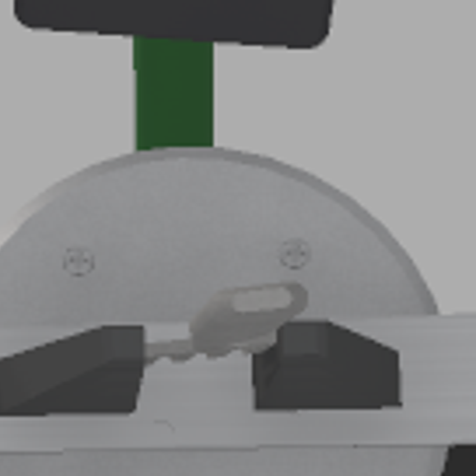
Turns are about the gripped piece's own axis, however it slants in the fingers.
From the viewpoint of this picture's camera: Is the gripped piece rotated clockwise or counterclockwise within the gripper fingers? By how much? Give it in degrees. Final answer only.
Counterclockwise, 5 degrees

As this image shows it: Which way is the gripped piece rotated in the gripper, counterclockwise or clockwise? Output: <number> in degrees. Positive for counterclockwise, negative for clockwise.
5
